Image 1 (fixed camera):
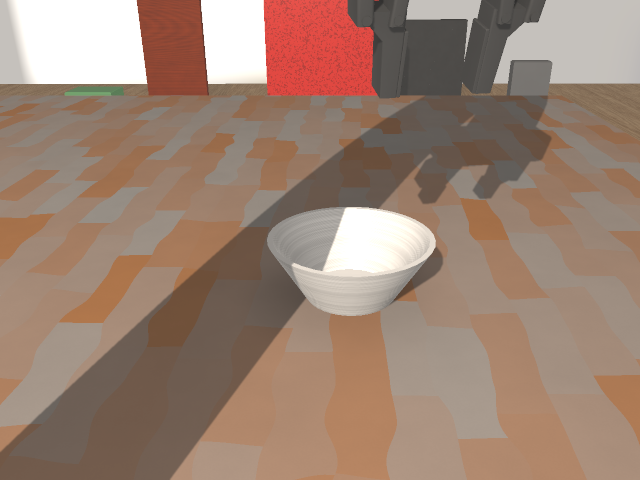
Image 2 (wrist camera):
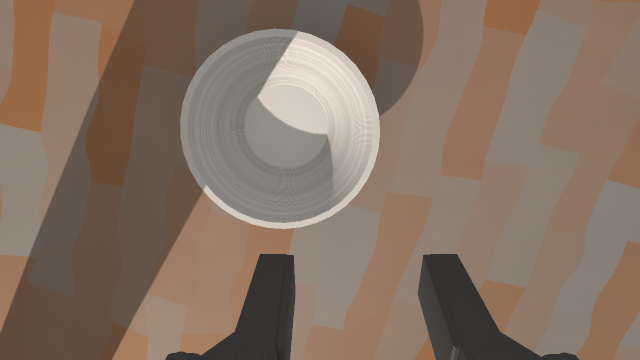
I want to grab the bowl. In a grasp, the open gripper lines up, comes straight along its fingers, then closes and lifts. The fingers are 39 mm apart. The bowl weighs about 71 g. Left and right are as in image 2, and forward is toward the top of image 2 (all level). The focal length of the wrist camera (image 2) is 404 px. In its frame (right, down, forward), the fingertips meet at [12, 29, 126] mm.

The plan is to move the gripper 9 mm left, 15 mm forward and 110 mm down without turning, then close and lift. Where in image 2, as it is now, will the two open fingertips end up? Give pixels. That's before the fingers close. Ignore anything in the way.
[293, 159] and [361, 159]

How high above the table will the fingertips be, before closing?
24 mm

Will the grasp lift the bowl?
No.

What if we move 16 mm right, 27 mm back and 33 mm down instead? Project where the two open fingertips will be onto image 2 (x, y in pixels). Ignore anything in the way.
[341, 297] and [437, 297]

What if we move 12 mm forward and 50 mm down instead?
[302, 193] and [394, 193]

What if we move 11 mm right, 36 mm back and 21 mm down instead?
[328, 336] and [430, 336]
